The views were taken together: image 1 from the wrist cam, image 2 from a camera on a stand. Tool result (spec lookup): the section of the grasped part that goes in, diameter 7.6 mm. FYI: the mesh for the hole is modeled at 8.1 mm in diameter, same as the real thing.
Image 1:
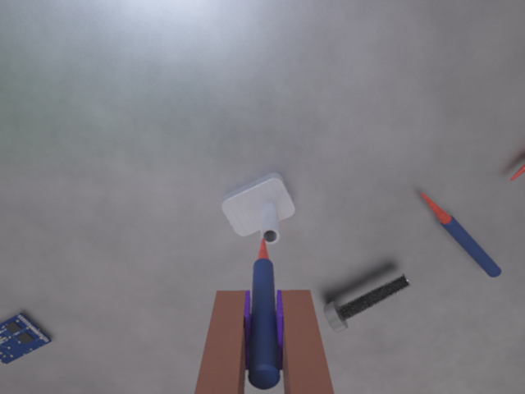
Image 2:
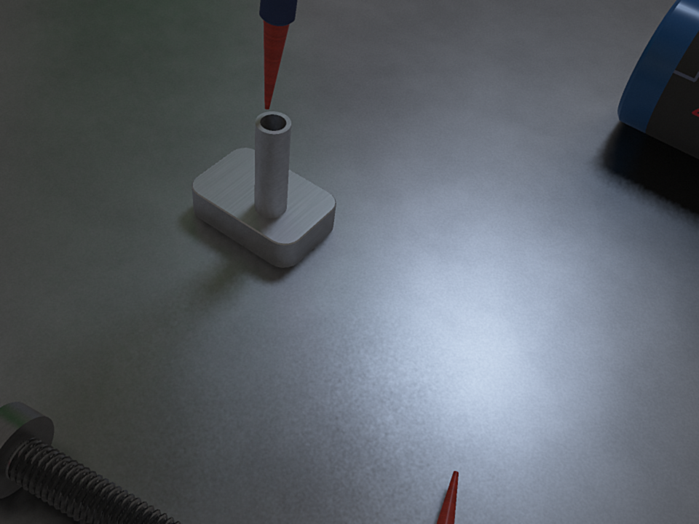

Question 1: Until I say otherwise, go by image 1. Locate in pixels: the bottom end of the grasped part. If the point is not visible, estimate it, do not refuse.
(263, 239)
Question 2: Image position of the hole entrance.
(270, 236)
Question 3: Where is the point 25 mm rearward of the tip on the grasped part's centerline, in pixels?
(263, 260)
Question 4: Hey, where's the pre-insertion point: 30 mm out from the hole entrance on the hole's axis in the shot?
(271, 266)
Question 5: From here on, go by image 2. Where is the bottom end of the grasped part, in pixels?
(267, 108)
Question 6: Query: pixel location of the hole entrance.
(273, 122)
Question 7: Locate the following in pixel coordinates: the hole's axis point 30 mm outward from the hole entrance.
(275, 36)
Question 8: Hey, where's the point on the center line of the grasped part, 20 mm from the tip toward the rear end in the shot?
(273, 51)
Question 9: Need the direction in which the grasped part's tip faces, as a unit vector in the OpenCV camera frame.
[-0.17, 0.68, 0.71]
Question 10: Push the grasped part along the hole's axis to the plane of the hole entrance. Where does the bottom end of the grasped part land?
(266, 114)
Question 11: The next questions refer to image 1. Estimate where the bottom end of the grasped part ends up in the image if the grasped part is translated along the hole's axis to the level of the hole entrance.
(263, 236)
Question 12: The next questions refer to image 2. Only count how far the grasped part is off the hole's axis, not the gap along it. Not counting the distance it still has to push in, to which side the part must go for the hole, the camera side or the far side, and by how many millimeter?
To the camera side, 3.6 mm.
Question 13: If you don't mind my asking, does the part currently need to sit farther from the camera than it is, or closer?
closer
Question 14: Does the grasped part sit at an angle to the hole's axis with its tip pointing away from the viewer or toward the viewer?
toward
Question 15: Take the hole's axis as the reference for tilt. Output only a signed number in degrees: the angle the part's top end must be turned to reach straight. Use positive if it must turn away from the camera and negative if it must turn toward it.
-2
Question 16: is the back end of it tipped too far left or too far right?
right
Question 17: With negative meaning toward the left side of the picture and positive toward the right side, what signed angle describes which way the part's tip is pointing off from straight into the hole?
-4°
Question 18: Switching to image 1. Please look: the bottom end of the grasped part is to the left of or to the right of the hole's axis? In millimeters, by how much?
4.2 mm left
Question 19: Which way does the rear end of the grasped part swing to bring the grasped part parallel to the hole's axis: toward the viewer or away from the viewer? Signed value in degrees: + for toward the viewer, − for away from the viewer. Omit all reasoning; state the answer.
-5
